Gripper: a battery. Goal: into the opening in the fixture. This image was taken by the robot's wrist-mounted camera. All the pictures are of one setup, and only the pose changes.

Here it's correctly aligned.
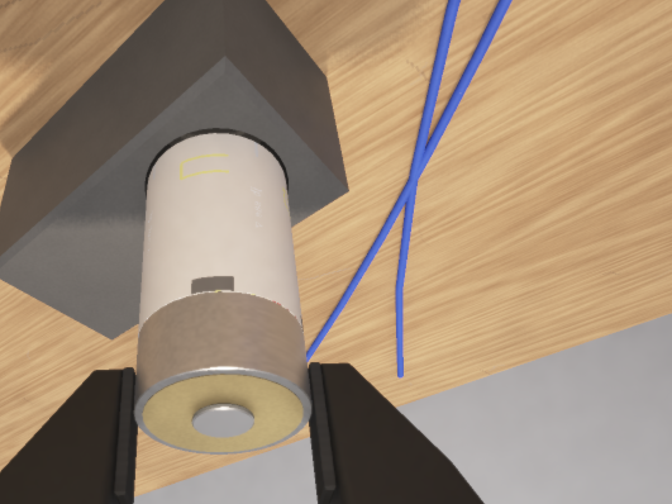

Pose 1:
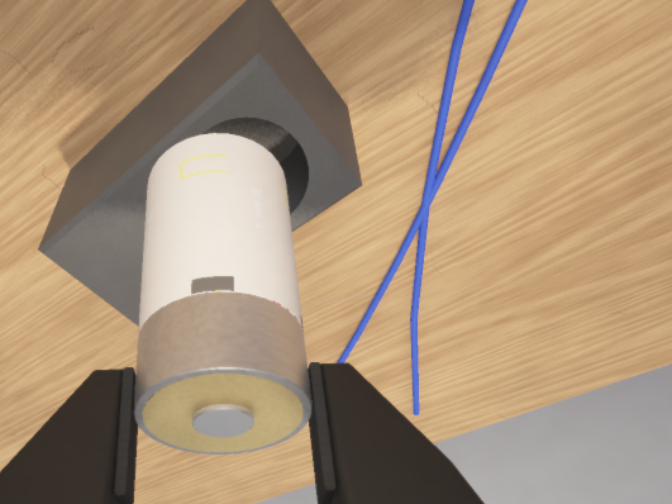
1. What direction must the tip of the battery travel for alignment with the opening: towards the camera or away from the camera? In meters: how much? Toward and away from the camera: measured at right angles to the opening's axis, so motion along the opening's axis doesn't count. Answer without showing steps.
0.009 m away

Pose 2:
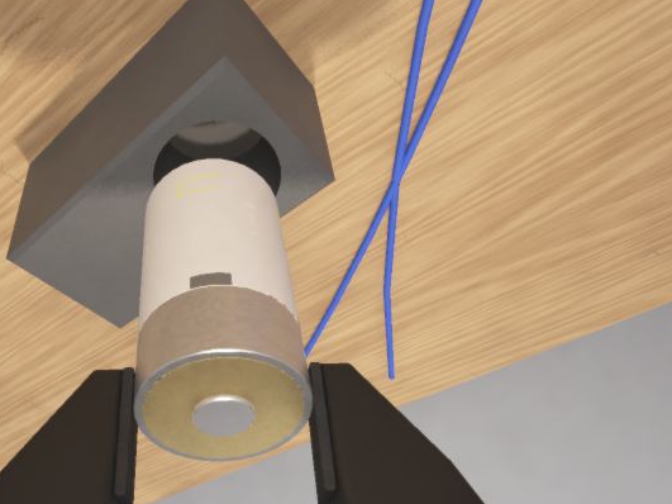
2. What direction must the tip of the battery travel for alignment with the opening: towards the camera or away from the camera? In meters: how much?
0.001 m away

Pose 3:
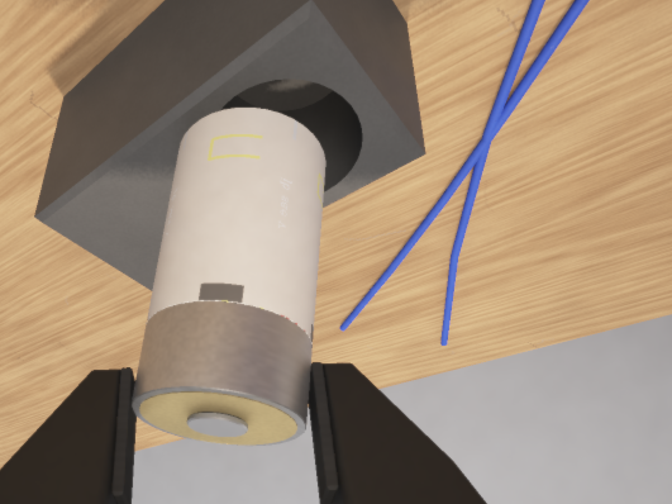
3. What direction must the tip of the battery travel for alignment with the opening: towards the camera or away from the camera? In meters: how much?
0.001 m towards

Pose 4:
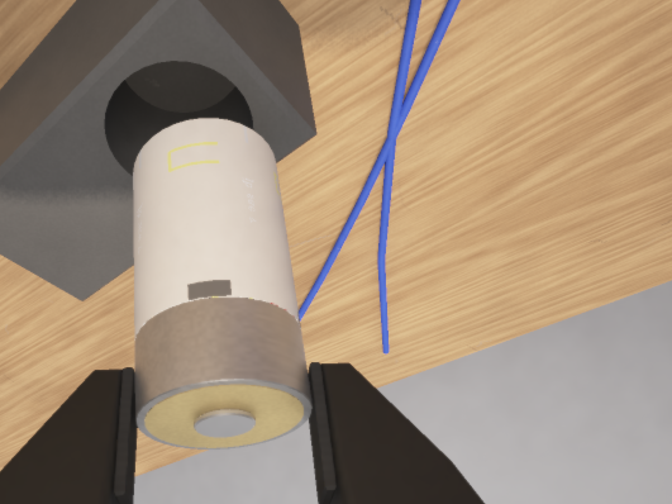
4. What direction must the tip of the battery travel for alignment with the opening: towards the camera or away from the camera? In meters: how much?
0.005 m towards

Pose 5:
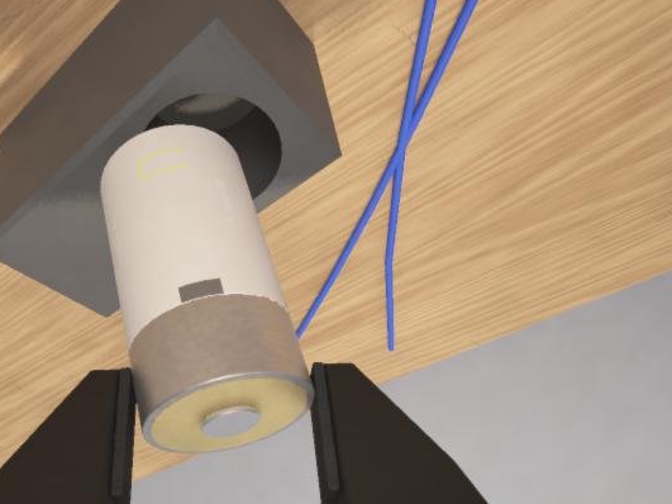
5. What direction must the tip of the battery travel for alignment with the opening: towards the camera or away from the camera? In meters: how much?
0.001 m towards

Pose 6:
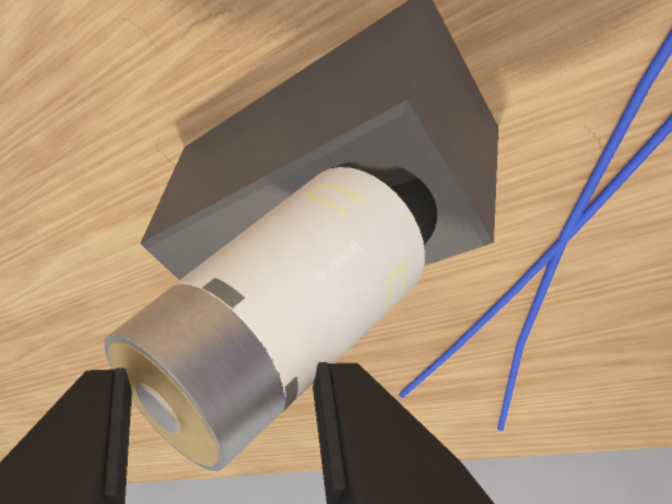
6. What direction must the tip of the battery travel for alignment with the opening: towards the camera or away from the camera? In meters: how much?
0.011 m away

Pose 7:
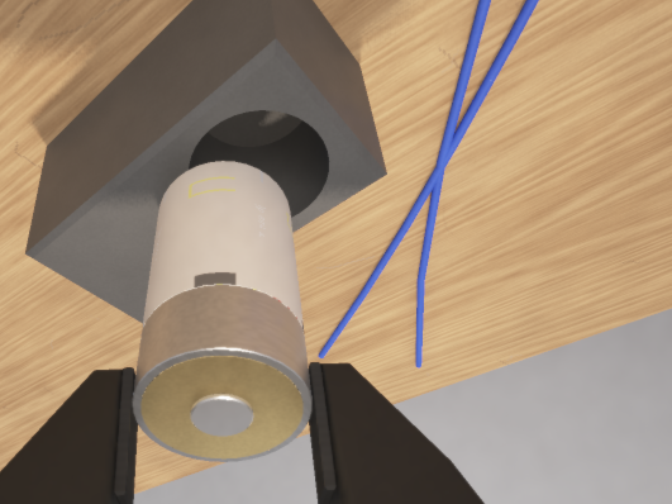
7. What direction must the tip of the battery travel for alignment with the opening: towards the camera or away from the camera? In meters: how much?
0.008 m towards
